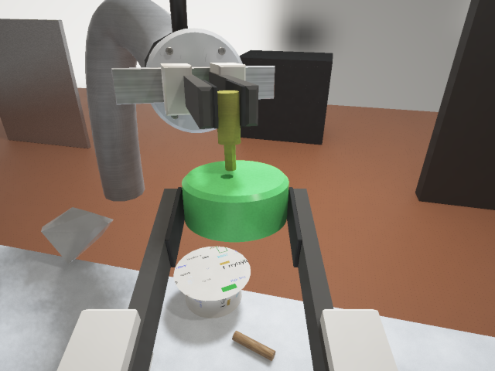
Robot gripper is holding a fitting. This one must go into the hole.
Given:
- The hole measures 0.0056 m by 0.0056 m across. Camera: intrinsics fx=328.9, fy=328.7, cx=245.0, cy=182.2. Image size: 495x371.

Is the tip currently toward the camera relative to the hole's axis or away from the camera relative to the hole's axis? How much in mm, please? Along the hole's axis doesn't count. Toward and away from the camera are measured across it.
away, 4.5 mm

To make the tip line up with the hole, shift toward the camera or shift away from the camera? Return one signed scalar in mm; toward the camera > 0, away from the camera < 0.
4.5

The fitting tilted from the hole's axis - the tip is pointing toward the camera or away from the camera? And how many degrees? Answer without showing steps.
away, 6°

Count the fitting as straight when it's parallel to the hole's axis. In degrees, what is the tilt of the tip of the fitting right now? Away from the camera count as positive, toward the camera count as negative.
+6°

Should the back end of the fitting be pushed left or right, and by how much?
Right, 2°

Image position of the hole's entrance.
(226, 176)

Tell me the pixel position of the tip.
(230, 169)

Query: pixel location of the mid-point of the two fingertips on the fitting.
(229, 107)

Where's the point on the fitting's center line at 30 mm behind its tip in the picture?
(227, 103)

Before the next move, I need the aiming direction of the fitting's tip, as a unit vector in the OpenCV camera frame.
[0.02, 0.88, 0.47]

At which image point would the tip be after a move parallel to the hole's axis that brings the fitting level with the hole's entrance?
(230, 172)

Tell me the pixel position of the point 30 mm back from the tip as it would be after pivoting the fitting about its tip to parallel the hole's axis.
(229, 102)
